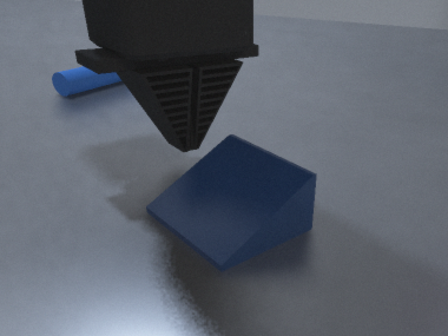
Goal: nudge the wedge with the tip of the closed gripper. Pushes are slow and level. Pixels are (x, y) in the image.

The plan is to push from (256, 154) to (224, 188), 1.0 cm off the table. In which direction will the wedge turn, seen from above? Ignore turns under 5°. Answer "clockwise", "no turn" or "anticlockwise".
anticlockwise
